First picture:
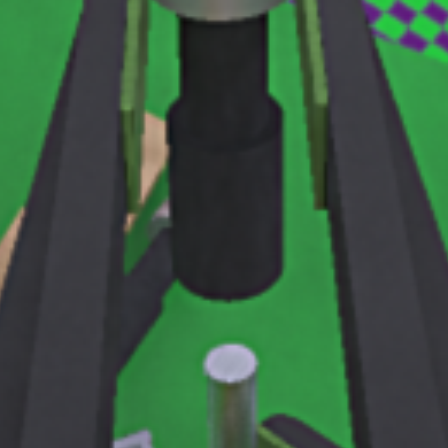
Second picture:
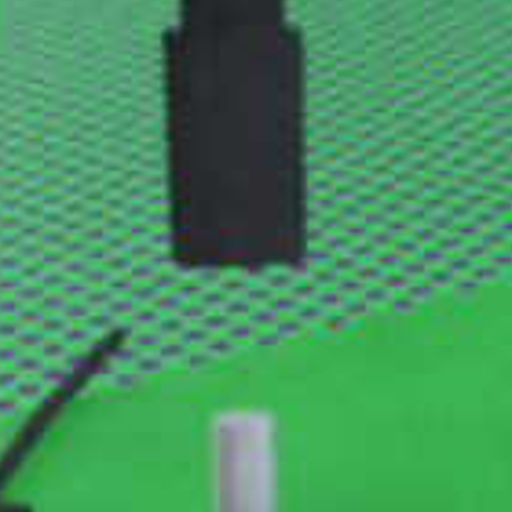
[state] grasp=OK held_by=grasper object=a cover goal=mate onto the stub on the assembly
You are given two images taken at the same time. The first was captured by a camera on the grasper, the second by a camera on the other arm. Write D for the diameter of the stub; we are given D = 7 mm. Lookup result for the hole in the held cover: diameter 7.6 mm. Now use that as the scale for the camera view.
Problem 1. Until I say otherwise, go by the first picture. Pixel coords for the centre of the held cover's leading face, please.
[228, 264]

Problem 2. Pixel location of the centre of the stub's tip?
[230, 362]

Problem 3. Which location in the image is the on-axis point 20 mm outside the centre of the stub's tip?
[228, 250]

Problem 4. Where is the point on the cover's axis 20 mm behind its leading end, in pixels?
[225, 143]

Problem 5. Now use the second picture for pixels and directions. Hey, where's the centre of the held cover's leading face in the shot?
[238, 260]

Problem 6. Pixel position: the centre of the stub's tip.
[243, 418]

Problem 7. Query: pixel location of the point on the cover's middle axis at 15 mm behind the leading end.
[235, 119]

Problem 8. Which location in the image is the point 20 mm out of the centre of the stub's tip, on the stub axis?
[238, 239]

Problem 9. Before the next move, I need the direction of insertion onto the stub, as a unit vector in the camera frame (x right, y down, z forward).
[0.03, 0.95, 0.30]

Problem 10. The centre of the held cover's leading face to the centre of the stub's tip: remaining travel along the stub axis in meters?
0.0177 m

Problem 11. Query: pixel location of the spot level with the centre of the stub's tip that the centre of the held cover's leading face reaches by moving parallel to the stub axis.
[243, 418]

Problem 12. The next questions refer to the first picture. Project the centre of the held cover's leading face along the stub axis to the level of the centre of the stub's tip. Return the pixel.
[230, 362]
